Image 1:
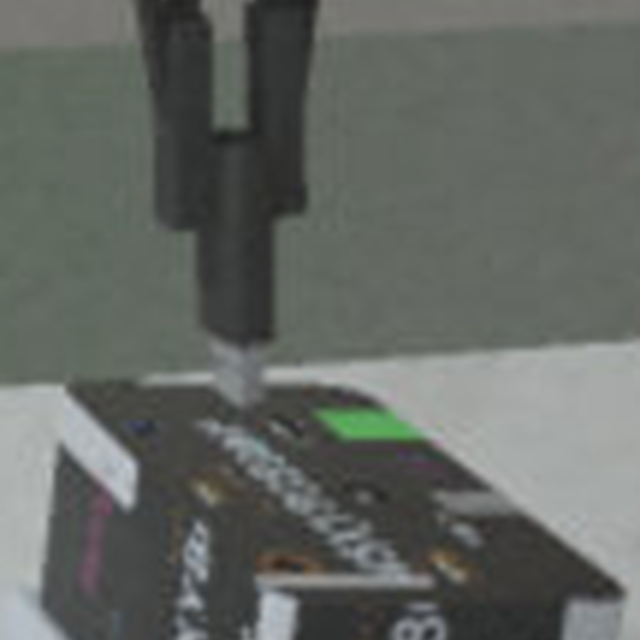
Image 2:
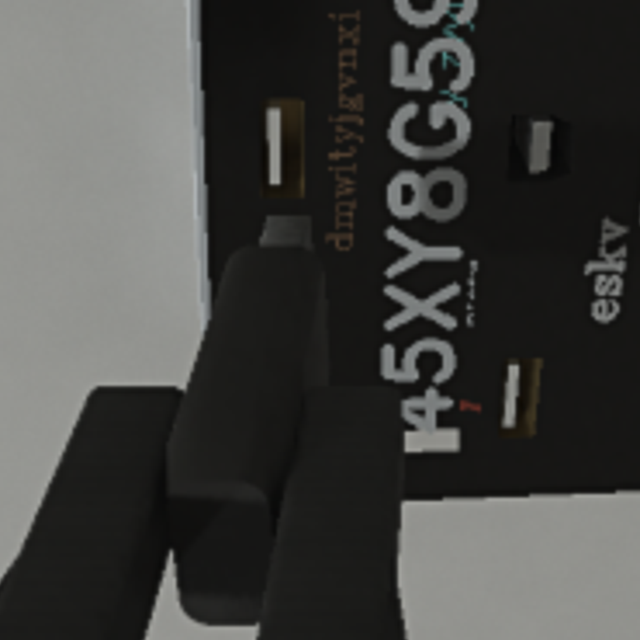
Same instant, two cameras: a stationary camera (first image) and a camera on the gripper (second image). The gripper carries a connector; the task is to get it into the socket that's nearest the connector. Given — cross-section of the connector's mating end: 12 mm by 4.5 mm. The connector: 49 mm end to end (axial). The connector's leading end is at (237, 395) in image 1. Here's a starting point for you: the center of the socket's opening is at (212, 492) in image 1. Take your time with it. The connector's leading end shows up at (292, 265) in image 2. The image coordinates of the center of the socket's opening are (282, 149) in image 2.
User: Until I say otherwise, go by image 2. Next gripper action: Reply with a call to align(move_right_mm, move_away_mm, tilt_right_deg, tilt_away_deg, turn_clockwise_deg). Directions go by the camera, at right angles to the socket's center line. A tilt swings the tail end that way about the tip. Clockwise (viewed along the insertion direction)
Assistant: align(-0.1, -4.5, 8, 1, 3)
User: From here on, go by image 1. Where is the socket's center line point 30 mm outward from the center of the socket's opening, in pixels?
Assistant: (232, 338)
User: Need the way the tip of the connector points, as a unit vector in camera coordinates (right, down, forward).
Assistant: [0.06, 0.97, 0.23]
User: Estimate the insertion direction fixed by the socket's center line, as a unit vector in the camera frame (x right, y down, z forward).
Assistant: [-0.09, 0.98, 0.20]
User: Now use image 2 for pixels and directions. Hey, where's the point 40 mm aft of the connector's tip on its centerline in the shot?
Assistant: (239, 486)
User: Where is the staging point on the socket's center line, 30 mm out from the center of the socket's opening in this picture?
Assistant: (292, 269)
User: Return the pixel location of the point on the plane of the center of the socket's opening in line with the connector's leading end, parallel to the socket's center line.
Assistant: (286, 185)
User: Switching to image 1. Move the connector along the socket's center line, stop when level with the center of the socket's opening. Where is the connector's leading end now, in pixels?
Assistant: (223, 501)
